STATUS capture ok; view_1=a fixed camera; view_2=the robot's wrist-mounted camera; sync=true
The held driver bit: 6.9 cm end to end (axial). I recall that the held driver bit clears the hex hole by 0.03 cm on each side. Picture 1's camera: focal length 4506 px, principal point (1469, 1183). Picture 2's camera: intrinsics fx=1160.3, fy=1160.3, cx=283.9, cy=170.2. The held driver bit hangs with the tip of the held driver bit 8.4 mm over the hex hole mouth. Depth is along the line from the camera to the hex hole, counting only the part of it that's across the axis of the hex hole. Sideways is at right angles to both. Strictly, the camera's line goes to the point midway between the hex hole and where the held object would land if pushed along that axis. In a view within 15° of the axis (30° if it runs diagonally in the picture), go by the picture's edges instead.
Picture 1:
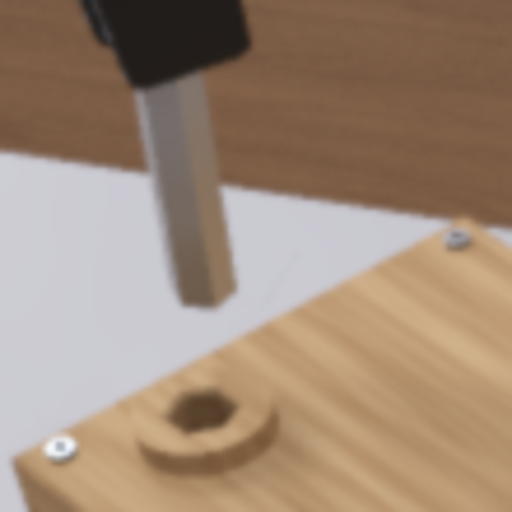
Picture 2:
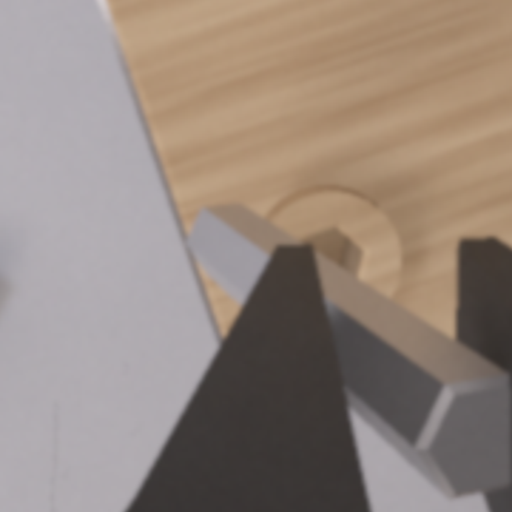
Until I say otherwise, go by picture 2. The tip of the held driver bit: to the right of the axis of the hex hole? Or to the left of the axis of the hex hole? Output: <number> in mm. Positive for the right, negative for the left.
-10.7
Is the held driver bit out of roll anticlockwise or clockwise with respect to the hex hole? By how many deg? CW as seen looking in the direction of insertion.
Clockwise, 15°
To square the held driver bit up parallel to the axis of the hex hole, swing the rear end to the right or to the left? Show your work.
Tip at (221, 237)
50 mm back along its center line: (377, 358)
If it were straight, that would be at (282, 400)
The difference has a component of 103.9 px to the right
At about 11.94 px/mm, that's 103.9 / 11.94 = 8.7 mm
Its rear end leans asin(8.7 / 50) = 10° that way, so its tip points to the left
Answer: Left
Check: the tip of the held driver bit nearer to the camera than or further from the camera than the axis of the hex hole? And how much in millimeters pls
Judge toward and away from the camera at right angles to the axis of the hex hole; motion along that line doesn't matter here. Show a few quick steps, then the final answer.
Picture 2: tip at (221, 237), hex hole at (328, 264)
Picture 1: tip at (204, 290), hex hole at (201, 409)
Let g be the gap along the axis, d the offset away from picture 2's camera, and s the offset to the right in picture 2
s ≈ -10.7 mm
In picture 2 it looks -10.1 mm out along the axis: 0.35 g + 0.93 d + 0.09 s = -10.1
In picture 1 it looks 16.1 mm out along the axis: 0.81 g - 0.32 d - 0.49 s = 16.1
Solving: g = 8.3 mm, d = -12.9 mm
Answer: Nearer, 12.9 mm
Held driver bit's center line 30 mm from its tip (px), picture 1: (176, 131)
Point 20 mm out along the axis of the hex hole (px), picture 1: (168, 294)
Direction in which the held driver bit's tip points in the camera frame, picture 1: [-0.10, 0.58, 0.81]
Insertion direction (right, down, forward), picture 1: [0.03, 0.68, 0.74]
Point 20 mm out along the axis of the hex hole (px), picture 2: (360, 314)
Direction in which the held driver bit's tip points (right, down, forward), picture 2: [-0.31, -0.15, 0.94]
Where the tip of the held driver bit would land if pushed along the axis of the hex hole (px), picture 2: (215, 219)
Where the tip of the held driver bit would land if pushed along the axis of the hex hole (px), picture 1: (218, 338)
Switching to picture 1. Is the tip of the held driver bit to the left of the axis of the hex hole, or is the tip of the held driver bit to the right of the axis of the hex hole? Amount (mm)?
Right, 5.0 mm
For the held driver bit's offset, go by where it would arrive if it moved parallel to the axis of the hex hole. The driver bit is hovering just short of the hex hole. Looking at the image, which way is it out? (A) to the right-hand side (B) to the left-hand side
A
